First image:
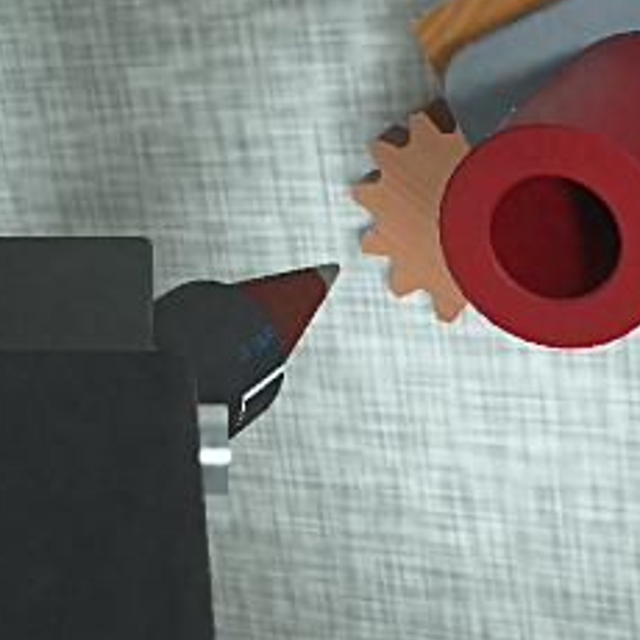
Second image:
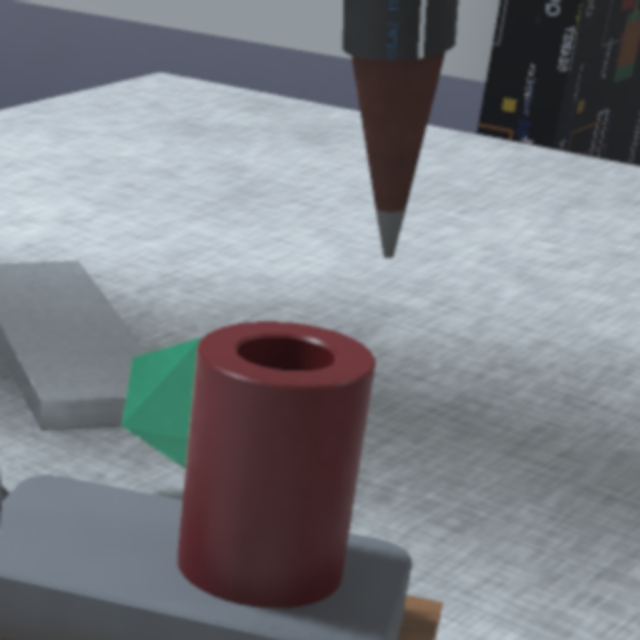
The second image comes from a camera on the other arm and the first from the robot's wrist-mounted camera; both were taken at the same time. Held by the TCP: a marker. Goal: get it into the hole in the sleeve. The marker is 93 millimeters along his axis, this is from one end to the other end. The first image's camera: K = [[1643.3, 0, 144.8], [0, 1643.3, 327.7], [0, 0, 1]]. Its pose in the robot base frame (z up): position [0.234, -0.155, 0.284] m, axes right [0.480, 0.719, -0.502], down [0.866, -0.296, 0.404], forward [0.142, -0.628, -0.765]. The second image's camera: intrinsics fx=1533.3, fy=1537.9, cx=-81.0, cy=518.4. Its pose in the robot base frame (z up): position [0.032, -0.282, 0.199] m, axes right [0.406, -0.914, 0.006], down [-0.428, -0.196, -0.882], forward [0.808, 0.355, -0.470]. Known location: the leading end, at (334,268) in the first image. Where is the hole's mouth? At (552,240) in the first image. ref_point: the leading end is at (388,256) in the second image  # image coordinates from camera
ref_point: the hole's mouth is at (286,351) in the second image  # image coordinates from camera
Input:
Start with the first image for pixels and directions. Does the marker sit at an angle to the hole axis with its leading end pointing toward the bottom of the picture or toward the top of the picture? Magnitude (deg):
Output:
Down, 7 deg

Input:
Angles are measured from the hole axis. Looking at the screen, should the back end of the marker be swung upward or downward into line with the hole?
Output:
downward

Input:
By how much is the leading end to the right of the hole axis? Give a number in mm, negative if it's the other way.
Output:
-19

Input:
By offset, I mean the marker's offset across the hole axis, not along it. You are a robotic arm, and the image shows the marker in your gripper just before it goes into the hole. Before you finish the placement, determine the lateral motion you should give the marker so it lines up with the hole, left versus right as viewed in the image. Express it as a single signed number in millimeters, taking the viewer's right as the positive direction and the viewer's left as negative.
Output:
+19 mm

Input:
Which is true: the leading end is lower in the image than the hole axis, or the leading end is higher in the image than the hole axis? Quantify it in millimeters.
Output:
Higher, 1 mm

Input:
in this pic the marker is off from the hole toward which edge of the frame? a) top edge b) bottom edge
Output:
a

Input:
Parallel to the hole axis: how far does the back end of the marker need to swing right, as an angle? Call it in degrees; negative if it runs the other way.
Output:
-1
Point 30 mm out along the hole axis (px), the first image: (464,341)
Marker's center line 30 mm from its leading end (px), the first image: (221,348)
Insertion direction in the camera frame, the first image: [0.50, -0.40, 0.76]
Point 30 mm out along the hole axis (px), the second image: (308,174)
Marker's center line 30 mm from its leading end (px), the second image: (397,56)
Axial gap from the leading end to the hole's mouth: 22 mm
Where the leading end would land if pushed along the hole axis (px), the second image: (367,390)
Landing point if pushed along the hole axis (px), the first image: (406,203)

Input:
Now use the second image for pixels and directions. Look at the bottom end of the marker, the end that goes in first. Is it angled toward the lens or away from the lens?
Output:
away

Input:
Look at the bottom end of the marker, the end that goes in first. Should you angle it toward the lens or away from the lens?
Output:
toward
